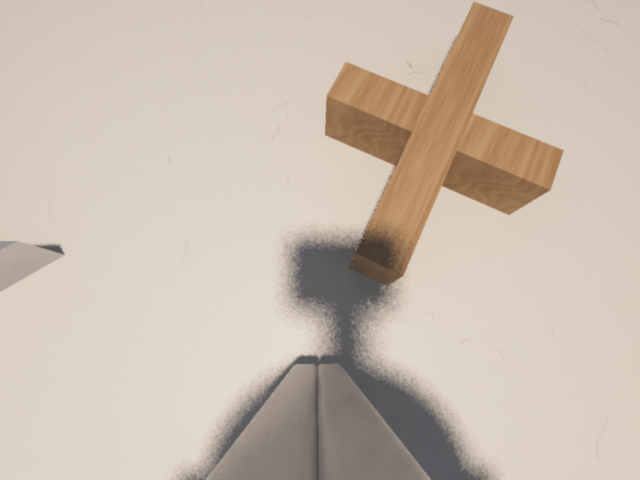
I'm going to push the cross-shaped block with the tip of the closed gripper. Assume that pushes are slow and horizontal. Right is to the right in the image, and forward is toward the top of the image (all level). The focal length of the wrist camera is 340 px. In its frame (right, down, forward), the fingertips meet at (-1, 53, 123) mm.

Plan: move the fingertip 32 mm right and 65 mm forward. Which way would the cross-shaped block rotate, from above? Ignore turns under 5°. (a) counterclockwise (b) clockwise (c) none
c
